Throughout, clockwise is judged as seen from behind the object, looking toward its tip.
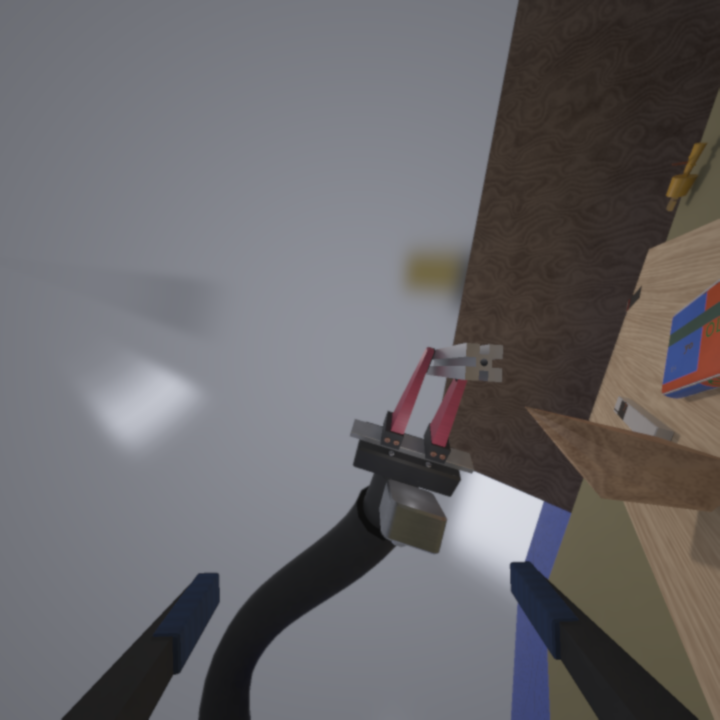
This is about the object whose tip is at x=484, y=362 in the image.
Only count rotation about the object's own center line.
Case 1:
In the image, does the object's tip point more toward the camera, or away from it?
toward
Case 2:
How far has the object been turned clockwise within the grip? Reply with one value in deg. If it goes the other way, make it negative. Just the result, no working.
12
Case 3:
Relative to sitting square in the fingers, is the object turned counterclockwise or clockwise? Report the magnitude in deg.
clockwise, 12°
